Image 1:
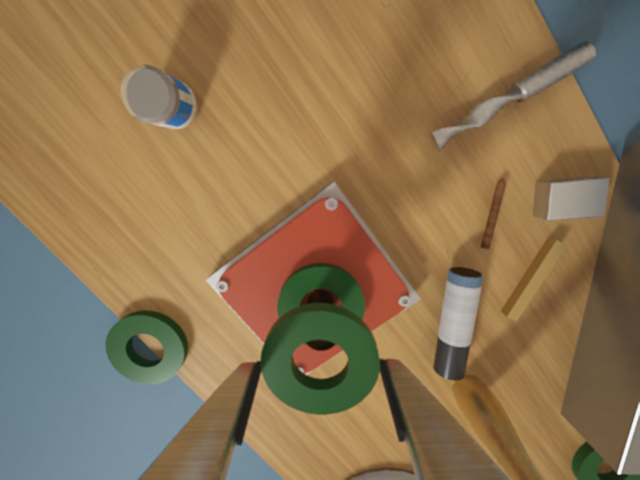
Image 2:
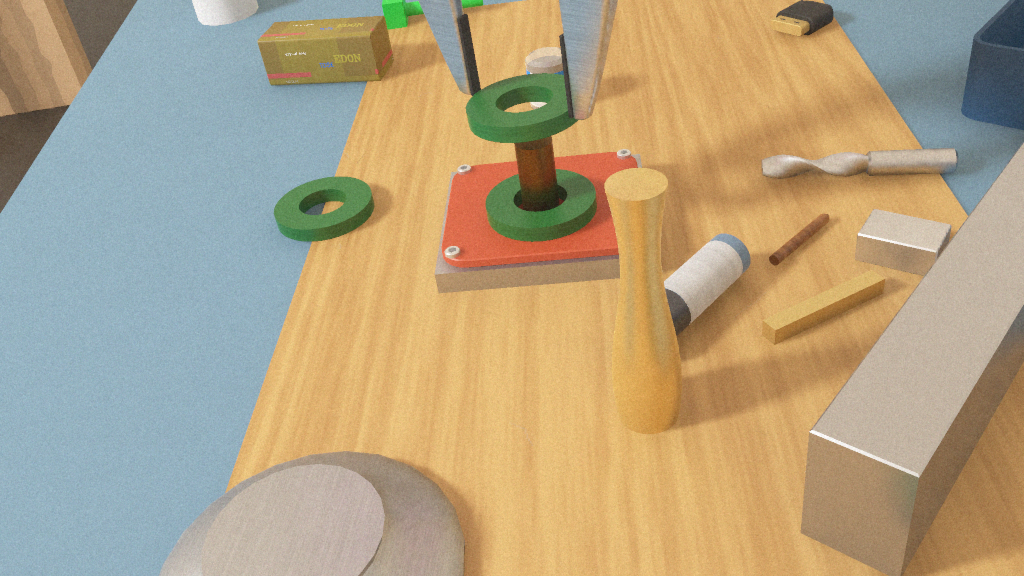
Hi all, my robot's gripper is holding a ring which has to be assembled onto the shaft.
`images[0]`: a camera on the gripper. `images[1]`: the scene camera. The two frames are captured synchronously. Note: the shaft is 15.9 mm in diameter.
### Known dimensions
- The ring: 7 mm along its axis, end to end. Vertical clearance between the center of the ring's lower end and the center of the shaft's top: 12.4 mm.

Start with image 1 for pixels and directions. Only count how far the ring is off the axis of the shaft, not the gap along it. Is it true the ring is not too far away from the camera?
No
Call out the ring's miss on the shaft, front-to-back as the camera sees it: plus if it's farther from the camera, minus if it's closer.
+1 mm
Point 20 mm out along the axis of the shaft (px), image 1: (321, 363)
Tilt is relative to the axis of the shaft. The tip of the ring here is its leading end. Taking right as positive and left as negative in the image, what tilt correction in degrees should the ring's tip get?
-2°
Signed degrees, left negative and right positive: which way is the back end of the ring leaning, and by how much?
-2°
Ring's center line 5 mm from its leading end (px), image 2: (524, 103)
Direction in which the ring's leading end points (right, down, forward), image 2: [0.17, 0.80, 0.57]
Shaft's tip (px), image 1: (321, 335)
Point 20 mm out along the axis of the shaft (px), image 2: (527, 96)
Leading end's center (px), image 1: (320, 354)
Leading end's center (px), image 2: (526, 114)
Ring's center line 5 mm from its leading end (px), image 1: (319, 362)
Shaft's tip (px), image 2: (533, 140)
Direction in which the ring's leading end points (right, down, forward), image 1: [0.04, -0.26, 0.97]
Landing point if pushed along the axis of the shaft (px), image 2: (530, 141)
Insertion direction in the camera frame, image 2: [0.13, 0.80, 0.59]
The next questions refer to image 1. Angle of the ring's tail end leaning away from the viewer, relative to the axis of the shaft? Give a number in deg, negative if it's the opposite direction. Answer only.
1
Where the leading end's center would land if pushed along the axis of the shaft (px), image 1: (320, 338)
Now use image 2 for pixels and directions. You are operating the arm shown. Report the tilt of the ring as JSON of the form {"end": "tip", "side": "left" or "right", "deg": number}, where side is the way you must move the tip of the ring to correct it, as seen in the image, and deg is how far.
{"end": "tip", "side": "left", "deg": 2}
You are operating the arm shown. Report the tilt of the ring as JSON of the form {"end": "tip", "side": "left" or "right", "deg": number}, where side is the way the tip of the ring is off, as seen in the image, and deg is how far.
{"end": "tip", "side": "right", "deg": 2}
